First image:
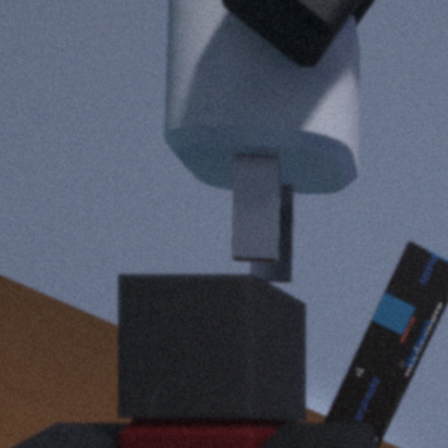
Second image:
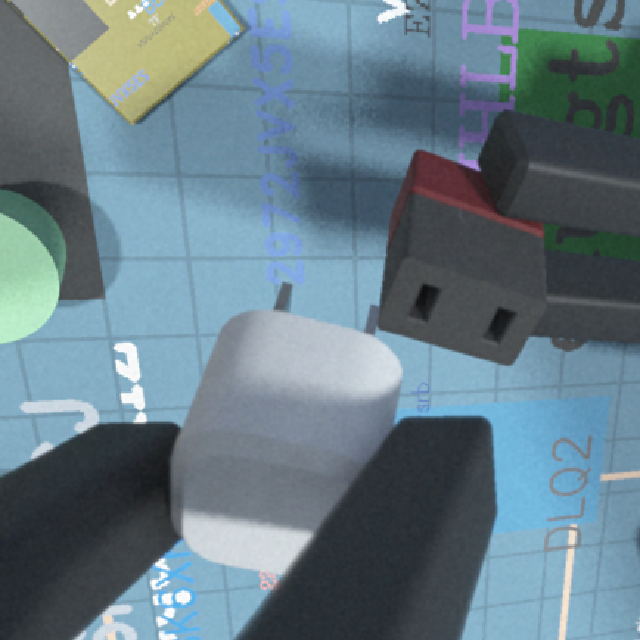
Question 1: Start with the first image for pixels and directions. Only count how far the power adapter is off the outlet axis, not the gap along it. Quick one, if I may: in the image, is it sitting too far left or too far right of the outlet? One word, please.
right
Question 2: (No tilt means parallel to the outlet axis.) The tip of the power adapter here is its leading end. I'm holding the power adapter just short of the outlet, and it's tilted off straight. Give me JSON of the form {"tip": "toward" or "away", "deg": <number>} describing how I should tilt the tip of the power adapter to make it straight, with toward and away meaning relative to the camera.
{"tip": "away", "deg": 3.1}
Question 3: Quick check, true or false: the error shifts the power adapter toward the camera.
False
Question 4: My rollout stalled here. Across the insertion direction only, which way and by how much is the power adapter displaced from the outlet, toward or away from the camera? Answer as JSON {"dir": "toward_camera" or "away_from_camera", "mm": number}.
{"dir": "away_from_camera", "mm": 19.5}
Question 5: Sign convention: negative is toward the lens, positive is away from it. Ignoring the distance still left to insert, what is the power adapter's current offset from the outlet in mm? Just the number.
19.5
